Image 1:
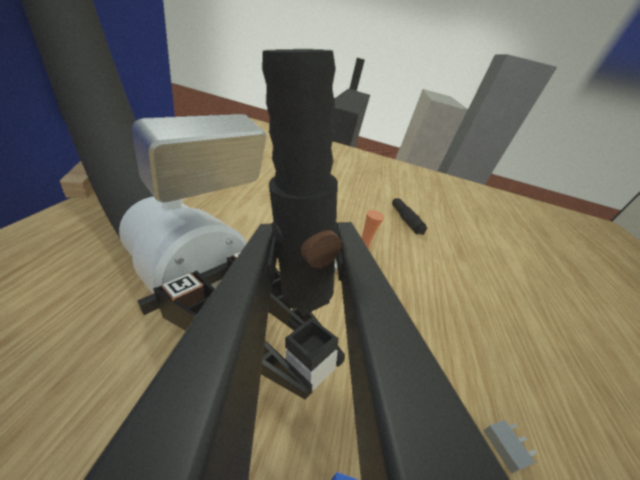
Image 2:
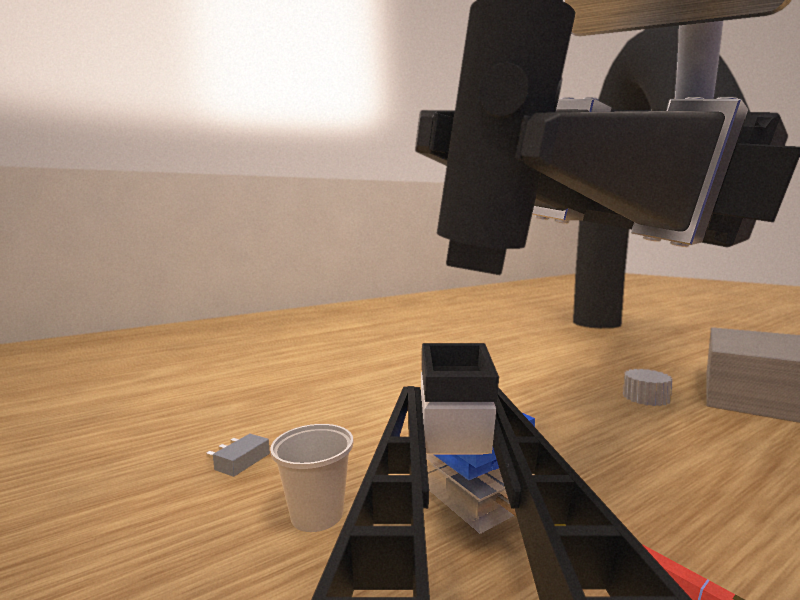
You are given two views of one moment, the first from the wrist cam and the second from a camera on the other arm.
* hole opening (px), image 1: x=312, y=337
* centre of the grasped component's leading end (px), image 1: x=308, y=299
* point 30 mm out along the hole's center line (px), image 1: x=314, y=284
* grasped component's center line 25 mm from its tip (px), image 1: x=306, y=250
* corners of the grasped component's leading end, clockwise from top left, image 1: x=289, y=296, x=314, y=285, x=328, y=303, x=302, y=316
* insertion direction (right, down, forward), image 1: [-0.04, 0.86, 0.50]
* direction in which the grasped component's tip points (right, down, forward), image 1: [0.01, 0.80, 0.60]
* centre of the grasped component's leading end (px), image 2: x=475, y=265
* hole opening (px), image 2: x=457, y=357
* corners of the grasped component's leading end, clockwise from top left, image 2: x=454, y=256, x=501, y=264, x=499, y=275, x=446, y=266
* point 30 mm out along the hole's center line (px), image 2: x=464, y=237
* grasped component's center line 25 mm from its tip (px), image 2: x=496, y=149
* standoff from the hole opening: 24 mm
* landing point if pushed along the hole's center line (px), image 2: x=469, y=357
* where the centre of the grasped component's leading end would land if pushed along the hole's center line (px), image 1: x=307, y=340
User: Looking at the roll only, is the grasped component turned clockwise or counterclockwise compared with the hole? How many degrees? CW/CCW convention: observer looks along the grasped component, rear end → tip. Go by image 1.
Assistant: 15.4° clockwise
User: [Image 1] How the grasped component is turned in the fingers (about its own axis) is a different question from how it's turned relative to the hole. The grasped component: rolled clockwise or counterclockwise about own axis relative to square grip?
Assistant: counterclockwise
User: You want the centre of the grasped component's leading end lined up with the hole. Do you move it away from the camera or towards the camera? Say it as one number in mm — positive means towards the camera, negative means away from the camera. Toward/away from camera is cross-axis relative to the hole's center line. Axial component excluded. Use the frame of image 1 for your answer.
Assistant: -2
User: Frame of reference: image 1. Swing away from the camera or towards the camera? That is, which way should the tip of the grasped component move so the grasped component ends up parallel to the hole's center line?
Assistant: towards
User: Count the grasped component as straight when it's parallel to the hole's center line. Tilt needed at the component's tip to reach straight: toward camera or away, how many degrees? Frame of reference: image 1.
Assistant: Toward, 6.7°
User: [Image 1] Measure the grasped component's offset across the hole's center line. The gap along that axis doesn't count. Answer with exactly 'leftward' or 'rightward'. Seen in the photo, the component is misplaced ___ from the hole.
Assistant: leftward
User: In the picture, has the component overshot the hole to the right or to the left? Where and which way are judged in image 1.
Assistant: It has overshot to the left.
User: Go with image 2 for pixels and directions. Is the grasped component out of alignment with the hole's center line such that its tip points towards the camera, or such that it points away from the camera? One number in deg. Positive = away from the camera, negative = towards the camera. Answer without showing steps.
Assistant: -3.7
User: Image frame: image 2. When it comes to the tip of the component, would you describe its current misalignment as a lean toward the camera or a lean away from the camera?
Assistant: Toward
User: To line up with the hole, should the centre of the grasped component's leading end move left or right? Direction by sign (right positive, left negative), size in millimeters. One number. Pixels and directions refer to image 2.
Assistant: -3
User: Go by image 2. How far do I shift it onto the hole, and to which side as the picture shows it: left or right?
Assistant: 3 mm to the left
